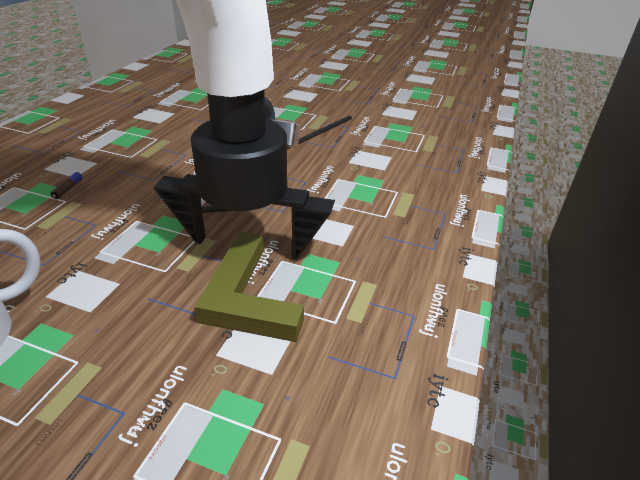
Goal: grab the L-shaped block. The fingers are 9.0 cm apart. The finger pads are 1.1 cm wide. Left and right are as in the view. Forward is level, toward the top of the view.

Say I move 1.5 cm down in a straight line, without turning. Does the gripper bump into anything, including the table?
Yes.
